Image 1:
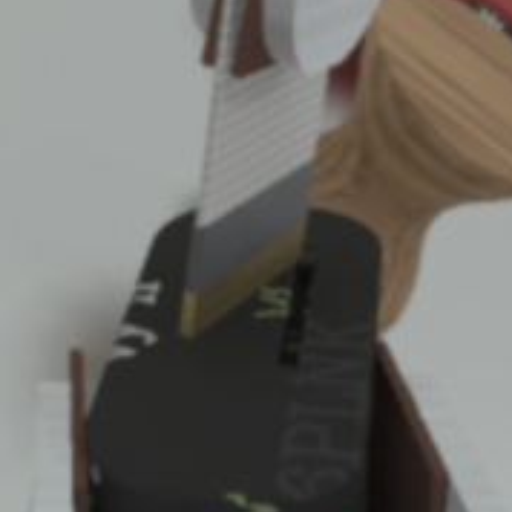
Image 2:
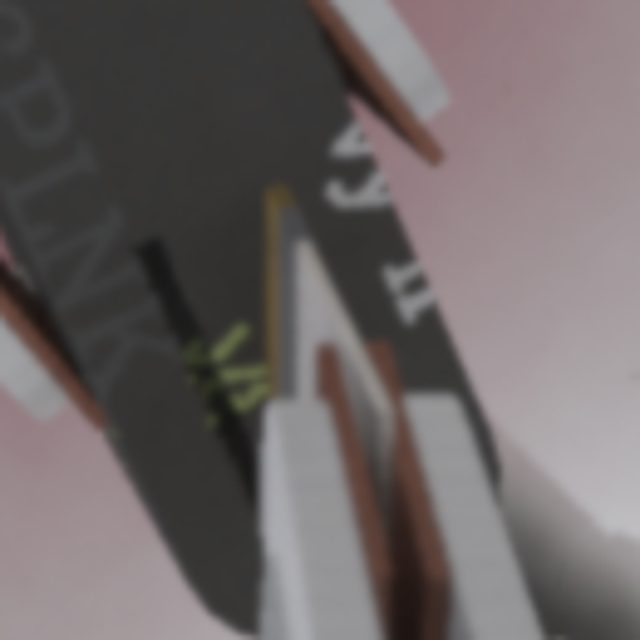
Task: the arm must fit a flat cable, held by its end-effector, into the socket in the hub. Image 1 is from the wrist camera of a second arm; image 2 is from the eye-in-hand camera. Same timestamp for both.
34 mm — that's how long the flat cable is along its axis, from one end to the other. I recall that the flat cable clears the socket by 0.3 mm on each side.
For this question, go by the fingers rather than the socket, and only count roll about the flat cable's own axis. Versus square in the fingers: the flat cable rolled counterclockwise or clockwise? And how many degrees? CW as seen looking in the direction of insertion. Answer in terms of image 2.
counterclockwise, 0.1°
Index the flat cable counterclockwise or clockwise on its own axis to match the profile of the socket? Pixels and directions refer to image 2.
counterclockwise
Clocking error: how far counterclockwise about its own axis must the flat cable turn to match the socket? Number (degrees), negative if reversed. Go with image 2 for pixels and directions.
21.7
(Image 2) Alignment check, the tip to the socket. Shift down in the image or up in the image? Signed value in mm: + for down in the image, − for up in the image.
3.2
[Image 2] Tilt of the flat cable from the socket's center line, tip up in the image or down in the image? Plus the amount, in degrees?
up, 6.1°
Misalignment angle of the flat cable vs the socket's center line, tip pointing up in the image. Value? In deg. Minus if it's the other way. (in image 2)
6.1
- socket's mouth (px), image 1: [298, 302]
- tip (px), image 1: [242, 294]
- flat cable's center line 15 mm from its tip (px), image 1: [266, 135]
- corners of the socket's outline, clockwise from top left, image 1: [299, 247], [316, 248], [296, 365], [276, 363]
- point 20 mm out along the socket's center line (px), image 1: [303, 90]
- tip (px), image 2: [277, 340]
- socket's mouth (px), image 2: [213, 387]
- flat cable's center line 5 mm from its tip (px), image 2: [290, 371]
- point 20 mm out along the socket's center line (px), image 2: [291, 492]
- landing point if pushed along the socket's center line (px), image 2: [273, 335]
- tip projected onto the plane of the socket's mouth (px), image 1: [242, 306]
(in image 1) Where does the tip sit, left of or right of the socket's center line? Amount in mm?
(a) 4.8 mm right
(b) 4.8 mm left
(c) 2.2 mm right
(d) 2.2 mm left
b
